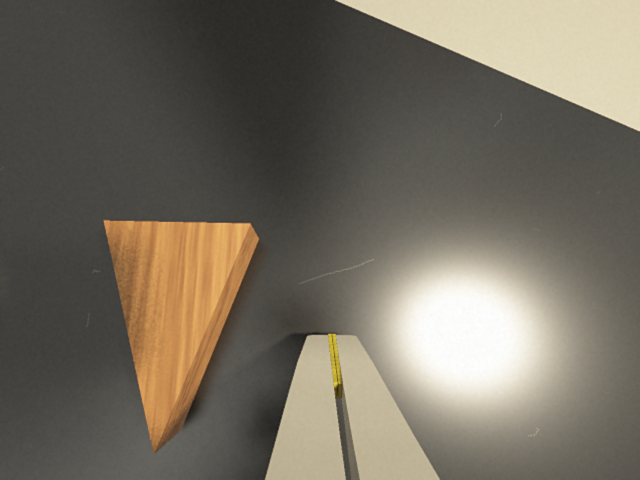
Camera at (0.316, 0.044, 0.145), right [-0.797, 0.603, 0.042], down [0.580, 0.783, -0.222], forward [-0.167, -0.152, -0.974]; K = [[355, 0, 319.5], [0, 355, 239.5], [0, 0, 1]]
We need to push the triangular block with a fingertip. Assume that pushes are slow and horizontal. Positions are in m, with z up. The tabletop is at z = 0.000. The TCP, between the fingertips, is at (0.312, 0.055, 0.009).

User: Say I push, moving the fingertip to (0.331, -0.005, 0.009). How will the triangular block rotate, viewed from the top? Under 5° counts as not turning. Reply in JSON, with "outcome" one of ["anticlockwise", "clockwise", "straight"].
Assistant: {"outcome": "anticlockwise"}

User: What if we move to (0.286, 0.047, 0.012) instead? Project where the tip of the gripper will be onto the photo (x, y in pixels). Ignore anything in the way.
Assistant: (373, 279)
